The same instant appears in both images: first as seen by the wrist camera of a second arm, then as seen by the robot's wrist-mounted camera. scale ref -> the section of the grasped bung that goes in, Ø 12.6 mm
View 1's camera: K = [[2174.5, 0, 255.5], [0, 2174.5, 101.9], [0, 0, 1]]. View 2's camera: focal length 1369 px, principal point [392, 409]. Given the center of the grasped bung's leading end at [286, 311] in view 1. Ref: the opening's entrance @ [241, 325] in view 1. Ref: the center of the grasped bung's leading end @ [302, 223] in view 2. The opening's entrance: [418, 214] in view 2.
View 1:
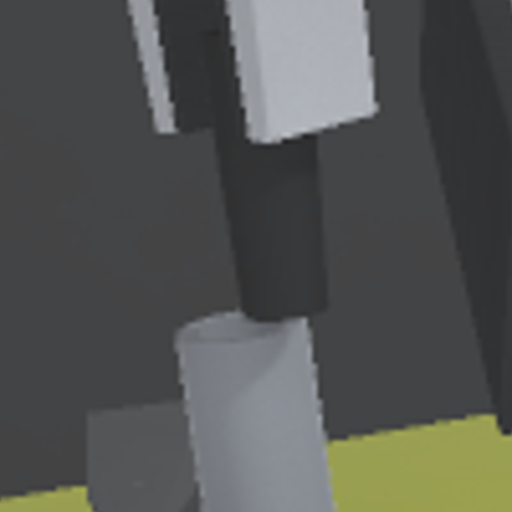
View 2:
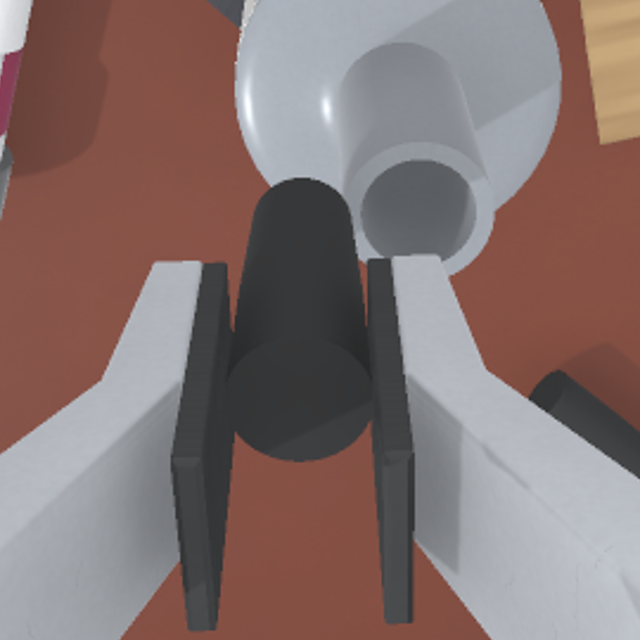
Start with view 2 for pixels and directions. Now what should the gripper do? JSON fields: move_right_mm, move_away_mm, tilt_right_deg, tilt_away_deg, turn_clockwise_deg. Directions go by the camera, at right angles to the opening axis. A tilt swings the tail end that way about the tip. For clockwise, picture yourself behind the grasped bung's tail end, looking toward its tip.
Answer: {"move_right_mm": 13.1, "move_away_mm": 1.6, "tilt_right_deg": 0, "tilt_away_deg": -2, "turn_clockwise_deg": 0}
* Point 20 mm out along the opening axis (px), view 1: [218, 176]
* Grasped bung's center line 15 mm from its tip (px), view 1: [272, 194]
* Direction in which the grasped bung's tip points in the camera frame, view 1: [0.12, 0.99, 0.12]
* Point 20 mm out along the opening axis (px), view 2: [432, 294]
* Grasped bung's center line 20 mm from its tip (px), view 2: [300, 313]
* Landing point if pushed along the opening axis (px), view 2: [302, 210]
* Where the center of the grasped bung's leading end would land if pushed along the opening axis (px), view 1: [290, 339]
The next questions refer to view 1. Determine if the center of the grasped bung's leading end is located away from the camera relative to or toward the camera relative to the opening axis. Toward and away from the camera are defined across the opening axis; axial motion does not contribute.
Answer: Toward
